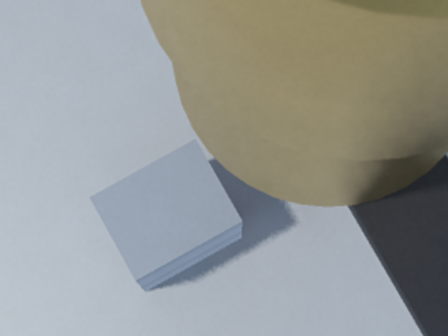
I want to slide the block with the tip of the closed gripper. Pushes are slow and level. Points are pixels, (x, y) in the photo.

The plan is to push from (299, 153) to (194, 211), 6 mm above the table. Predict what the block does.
It slides along with almost no turn.
